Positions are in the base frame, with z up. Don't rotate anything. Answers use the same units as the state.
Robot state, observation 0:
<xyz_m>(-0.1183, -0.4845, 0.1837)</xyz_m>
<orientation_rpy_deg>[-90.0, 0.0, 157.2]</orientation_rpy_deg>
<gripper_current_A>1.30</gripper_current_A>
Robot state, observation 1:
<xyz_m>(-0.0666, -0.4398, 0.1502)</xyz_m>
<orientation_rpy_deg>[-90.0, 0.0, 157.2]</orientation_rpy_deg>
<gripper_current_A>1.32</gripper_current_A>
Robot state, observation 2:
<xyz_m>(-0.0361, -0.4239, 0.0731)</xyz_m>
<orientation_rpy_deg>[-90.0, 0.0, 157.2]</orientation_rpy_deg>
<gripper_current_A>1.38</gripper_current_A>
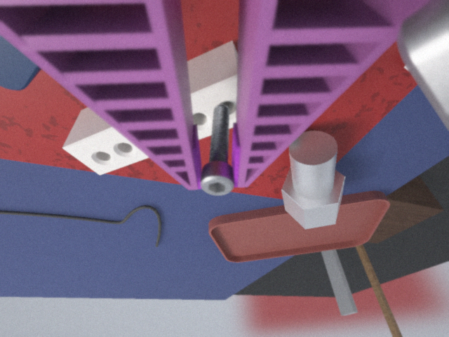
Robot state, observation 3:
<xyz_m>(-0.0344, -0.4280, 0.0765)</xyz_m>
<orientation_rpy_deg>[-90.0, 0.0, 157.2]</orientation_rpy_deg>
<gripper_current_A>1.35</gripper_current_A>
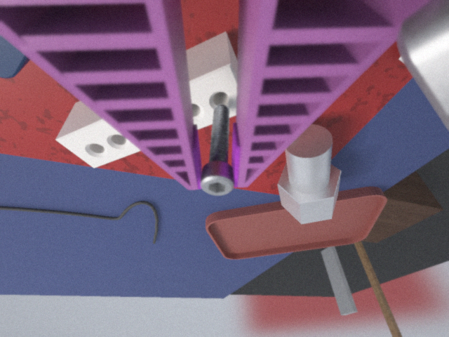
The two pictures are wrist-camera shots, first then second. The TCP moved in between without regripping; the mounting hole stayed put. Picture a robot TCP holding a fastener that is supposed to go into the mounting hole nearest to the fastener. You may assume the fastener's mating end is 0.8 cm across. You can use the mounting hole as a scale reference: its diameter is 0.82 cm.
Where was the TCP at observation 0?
(-0.1183, -0.4845, 0.1837)
